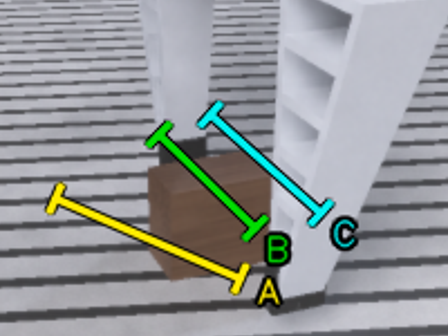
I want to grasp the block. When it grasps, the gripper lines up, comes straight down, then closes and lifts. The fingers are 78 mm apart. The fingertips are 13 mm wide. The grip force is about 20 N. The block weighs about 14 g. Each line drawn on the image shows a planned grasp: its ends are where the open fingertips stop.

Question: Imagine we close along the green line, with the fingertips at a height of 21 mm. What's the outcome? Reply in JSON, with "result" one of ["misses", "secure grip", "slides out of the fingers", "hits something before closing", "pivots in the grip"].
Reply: {"result": "secure grip"}
